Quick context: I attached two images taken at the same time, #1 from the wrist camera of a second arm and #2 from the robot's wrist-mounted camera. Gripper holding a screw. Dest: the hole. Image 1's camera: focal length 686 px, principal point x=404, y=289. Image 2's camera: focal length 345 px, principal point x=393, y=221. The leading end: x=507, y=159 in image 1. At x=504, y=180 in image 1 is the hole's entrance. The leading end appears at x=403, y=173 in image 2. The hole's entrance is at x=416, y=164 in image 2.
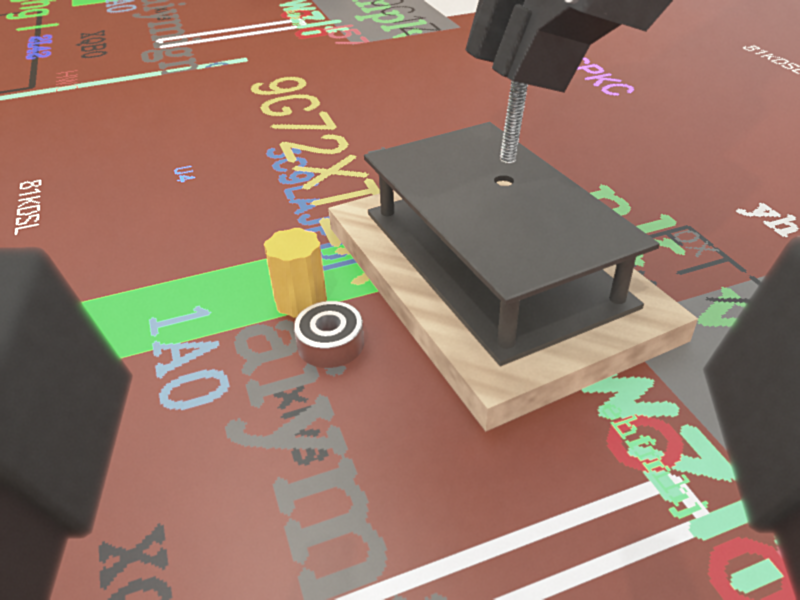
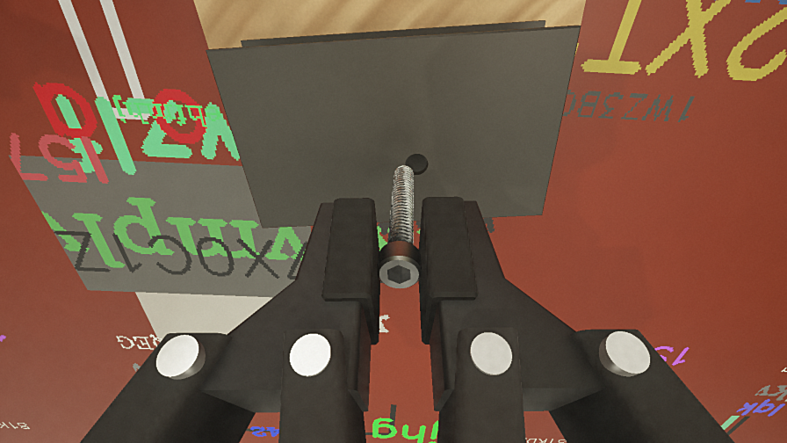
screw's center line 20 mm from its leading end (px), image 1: x=517, y=98
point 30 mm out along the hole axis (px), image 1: x=510, y=90
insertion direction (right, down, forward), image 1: [0.02, 0.77, 0.63]
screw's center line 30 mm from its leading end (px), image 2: x=400, y=250
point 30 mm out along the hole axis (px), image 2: x=423, y=222
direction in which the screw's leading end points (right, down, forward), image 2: [0.05, -0.59, 0.81]
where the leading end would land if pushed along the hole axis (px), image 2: x=403, y=158
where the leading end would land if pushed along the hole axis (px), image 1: x=505, y=187
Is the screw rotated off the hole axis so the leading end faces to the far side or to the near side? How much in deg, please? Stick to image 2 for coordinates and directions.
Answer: near side, 2.8°
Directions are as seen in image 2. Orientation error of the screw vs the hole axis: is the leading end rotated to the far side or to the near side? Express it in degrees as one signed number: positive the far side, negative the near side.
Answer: -2.8
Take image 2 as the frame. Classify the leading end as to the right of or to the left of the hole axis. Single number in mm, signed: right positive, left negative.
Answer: -4
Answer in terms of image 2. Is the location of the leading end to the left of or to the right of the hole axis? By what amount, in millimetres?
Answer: left, 4 mm
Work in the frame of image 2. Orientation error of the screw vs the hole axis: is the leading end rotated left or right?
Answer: right
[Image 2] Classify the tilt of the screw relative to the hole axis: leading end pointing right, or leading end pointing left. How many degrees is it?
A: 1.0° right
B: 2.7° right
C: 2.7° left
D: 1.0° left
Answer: B
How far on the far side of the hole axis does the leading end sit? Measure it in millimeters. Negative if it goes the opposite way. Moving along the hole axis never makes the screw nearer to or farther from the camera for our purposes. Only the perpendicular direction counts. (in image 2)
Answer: -2
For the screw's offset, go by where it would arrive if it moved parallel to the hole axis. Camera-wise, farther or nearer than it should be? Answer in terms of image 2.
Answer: Nearer
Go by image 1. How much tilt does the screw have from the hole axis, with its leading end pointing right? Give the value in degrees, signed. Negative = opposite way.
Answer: -3.9
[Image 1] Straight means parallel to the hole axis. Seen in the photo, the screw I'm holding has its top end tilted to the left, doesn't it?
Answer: No
